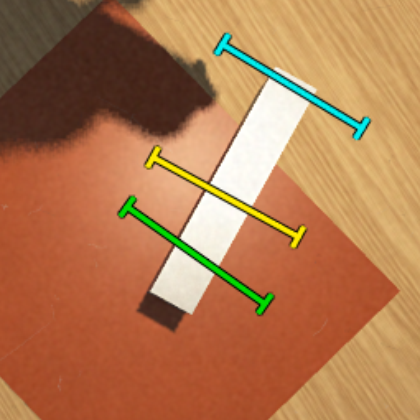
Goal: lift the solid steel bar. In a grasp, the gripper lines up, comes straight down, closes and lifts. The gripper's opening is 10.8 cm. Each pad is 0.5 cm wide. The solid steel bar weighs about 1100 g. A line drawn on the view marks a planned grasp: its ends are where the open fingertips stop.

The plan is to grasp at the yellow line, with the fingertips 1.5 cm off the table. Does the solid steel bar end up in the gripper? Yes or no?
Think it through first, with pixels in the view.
Open fingertips: (153, 157) and (298, 236)
Way in: clear.
The fingers overlap it by 1.6 cm from their tips.
Width at the pads: 2.8 cm
Once gripped, the pads press on it head-on.
Weight: about 1100 g
Center of mass: (227, 195), 0.1 cm horizontally from the middle of where it's gripped
The pads can hold that.
Answer: Yes
